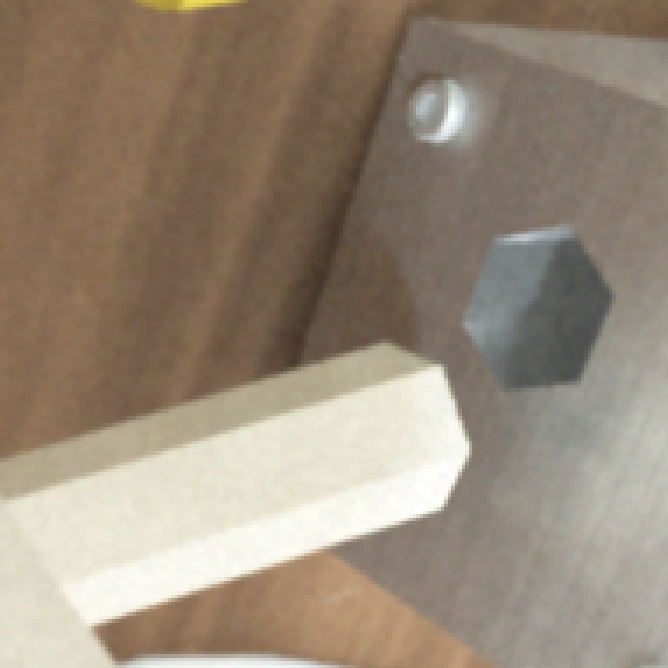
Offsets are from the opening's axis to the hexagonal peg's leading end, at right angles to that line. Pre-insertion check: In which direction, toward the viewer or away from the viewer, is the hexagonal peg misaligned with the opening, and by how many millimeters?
Away from the viewer, 3.3 mm
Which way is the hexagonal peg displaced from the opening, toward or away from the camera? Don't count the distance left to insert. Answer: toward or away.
away
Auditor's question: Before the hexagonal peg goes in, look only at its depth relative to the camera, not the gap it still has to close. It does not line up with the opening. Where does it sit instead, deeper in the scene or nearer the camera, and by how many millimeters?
Deeper in the scene, 3.3 mm
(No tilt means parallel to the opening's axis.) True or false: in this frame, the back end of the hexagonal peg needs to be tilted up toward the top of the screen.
True
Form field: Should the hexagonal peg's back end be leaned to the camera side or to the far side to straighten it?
The back end should be leaned 16.6° to the camera side.
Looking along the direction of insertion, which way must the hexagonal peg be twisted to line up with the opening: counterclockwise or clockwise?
counterclockwise
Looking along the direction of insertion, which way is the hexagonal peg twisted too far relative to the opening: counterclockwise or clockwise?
clockwise
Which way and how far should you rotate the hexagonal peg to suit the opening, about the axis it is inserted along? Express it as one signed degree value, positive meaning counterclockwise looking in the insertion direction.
+20.0°
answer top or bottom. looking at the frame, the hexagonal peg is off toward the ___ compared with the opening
bottom
